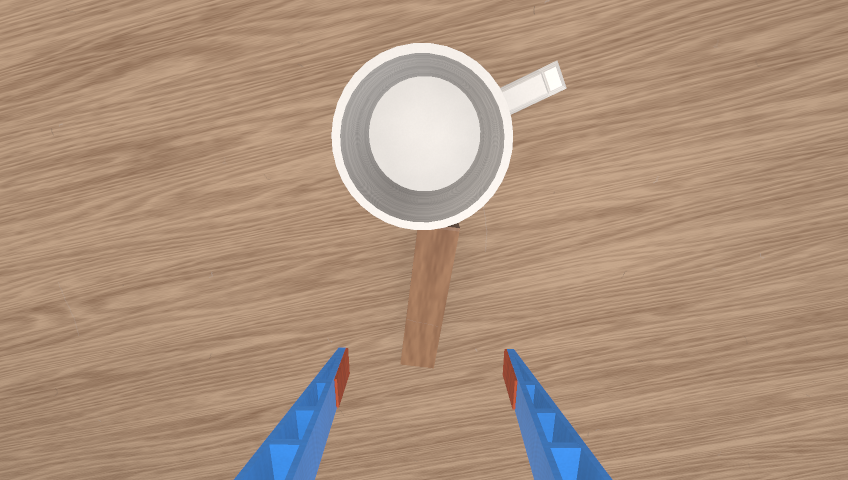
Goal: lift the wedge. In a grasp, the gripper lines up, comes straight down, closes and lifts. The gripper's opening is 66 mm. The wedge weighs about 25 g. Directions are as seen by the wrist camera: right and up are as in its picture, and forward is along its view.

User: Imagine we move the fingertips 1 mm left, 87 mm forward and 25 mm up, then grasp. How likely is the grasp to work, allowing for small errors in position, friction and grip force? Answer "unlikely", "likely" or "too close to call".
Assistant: likely

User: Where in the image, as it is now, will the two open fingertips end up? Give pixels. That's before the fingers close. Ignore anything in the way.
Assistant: [373, 281] and [475, 282]

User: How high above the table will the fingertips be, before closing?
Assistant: 11 mm

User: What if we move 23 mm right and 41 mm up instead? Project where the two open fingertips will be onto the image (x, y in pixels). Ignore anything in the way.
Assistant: [402, 265] and [556, 266]

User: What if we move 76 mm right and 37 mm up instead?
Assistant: [527, 273] and [682, 274]

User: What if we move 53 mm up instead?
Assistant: [349, 237] and [503, 238]

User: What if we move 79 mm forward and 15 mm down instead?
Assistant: [373, 345] and [477, 346]

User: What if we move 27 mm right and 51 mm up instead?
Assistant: [411, 240] and [566, 241]

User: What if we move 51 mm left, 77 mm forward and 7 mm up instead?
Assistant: [291, 311] and [396, 311]

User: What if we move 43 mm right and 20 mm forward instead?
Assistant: [446, 347] and [584, 348]

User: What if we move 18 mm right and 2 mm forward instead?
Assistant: [391, 358] and [543, 360]
